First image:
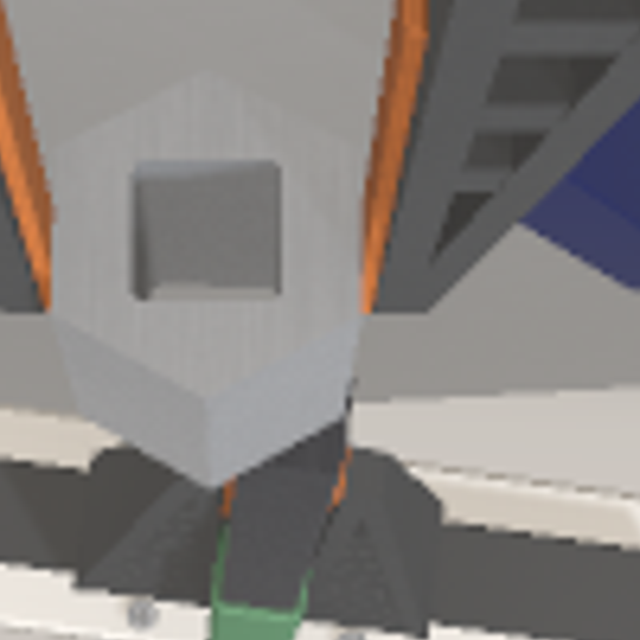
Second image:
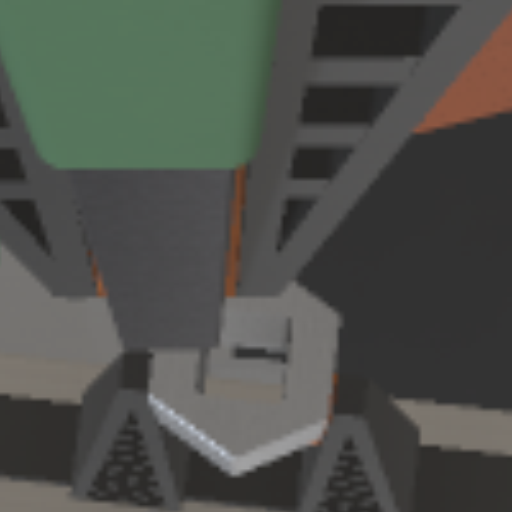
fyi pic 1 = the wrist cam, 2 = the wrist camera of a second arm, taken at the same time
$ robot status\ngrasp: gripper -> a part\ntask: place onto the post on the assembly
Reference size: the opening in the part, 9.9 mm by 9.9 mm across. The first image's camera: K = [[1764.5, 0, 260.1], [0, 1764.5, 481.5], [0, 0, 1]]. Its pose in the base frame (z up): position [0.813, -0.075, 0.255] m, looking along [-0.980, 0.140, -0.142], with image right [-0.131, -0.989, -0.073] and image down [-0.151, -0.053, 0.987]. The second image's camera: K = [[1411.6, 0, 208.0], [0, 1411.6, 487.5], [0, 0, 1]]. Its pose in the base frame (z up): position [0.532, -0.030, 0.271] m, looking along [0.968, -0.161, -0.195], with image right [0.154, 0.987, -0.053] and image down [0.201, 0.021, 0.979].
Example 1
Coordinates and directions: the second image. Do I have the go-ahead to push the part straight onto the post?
Not yet. Twist the part 7.6 degrees clockwise, as seen from its tail end. Shift the part 7.8 mm to the left and 1.9 mm toward the top of the picture. Then slide it straight on.
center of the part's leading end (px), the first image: [212, 345]
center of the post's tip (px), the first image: [296, 417]
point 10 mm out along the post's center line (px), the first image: [304, 381]
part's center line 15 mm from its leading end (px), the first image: [209, 273]
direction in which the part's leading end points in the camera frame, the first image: [-0.01, 0.26, 0.97]
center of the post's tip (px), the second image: [170, 300]
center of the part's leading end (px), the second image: [244, 355]
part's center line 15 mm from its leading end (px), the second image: [244, 376]
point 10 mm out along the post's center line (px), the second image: [172, 319]
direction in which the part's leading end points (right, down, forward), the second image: [-0.03, -0.08, -1.00]
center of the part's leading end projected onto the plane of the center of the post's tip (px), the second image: [251, 320]
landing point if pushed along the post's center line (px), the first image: [207, 426]
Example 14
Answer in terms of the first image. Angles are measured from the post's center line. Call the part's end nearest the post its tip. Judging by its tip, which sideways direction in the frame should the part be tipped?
Left
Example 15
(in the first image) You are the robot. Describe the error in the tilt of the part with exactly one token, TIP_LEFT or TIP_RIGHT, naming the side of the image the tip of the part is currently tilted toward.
TIP_RIGHT
